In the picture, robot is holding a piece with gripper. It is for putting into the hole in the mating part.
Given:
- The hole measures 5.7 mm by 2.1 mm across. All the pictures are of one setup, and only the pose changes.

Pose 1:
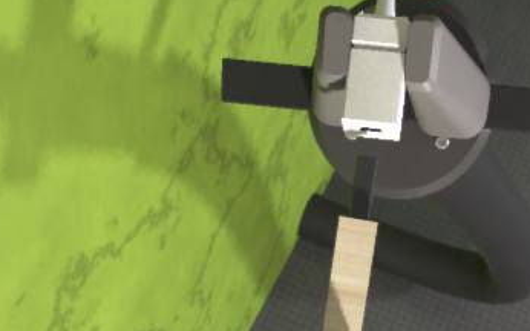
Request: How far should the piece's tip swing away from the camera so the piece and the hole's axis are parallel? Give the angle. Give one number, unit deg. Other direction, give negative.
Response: 6
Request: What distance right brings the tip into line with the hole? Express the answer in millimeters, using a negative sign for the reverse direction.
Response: 0
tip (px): (367, 157)
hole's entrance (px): (371, 129)
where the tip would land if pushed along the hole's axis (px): (371, 129)

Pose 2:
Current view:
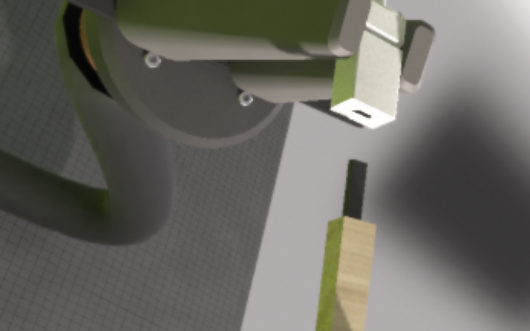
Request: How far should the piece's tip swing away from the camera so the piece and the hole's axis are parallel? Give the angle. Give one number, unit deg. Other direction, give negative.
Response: 0
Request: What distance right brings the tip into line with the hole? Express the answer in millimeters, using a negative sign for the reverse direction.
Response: 0
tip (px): (359, 161)
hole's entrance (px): (362, 113)
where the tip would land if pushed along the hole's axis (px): (364, 118)

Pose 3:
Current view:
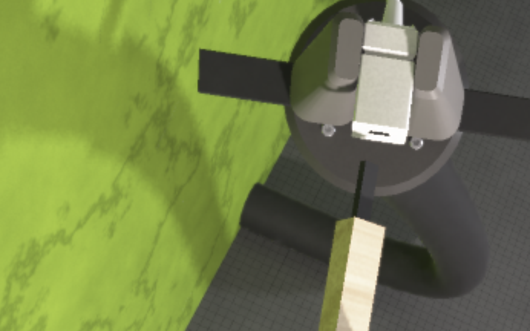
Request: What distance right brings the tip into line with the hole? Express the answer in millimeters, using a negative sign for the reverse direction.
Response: 1
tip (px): (370, 163)
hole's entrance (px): (379, 133)
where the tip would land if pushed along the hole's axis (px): (374, 132)

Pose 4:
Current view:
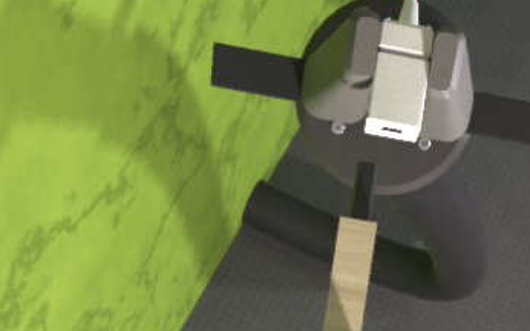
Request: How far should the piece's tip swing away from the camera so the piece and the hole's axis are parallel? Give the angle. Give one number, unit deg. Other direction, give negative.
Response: 0
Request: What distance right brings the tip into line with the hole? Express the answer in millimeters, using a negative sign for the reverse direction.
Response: 4
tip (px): (367, 163)
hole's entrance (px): (392, 130)
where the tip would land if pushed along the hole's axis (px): (373, 121)

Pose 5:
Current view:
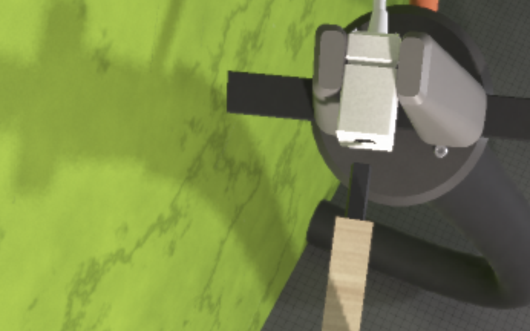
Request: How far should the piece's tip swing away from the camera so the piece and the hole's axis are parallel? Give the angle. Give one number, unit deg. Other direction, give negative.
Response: -1
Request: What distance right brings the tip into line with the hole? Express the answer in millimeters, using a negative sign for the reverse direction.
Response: 0
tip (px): (361, 164)
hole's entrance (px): (364, 141)
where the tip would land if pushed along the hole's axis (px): (364, 141)
